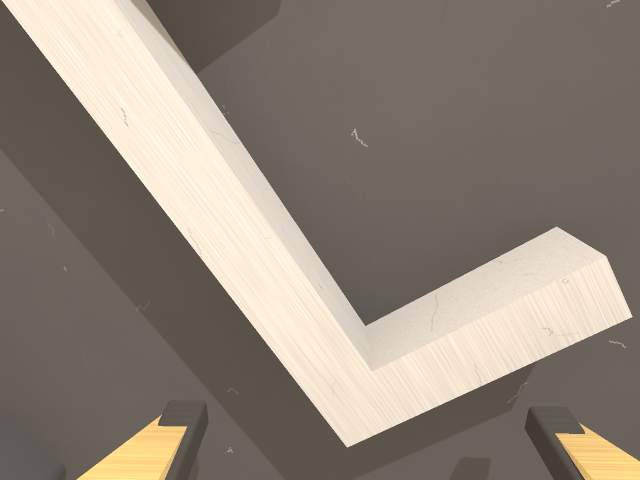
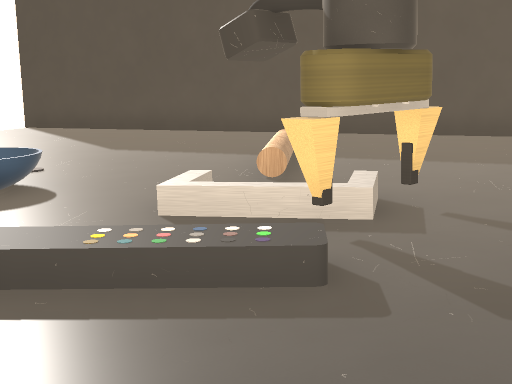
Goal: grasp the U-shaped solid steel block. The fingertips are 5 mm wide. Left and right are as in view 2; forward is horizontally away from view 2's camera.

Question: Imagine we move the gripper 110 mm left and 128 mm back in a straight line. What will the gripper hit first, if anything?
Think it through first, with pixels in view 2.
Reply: Path of the gripper's tip: (369, 193) to (177, 245)
Height above the table: 16 mm to 16 mm
After 36 mm, a finger hits the U-shaped solid steel block at (373, 183).
Answer: The U-shaped solid steel block
